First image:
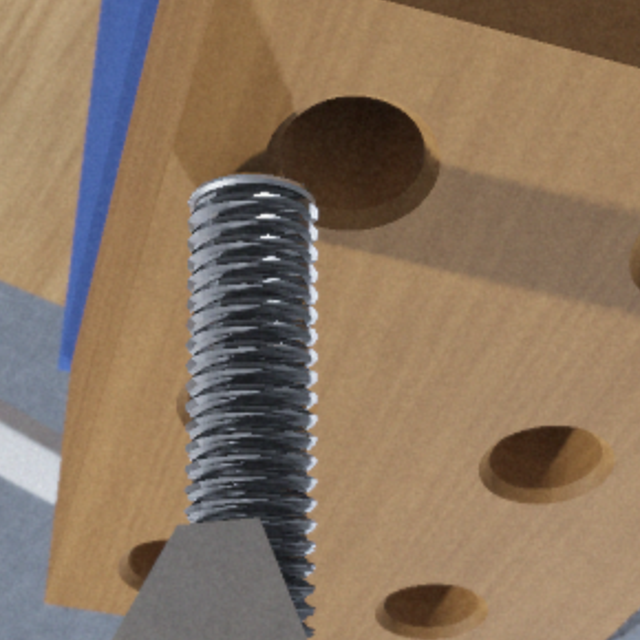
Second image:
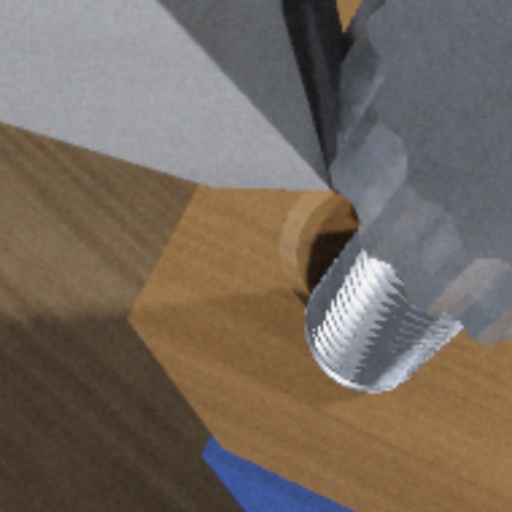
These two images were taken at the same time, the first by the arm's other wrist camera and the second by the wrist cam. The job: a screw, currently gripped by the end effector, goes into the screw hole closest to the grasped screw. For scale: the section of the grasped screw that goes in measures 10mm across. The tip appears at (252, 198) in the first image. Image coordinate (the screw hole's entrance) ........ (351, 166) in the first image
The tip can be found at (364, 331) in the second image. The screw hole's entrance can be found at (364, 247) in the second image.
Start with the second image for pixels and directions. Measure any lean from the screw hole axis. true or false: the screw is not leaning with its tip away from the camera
false

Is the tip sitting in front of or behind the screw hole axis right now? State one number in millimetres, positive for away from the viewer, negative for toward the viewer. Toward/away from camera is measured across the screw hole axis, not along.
-7.3

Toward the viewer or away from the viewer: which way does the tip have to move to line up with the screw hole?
Away

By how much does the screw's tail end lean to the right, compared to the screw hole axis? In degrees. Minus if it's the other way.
20
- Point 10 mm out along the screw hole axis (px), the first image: (352, 265)
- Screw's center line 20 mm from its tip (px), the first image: (250, 455)
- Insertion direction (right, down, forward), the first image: [0.02, -0.88, 0.47]
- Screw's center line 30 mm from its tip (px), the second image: (486, 196)
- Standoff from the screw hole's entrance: 1.8 mm
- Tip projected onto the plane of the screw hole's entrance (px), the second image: (367, 339)
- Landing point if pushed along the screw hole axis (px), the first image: (253, 181)
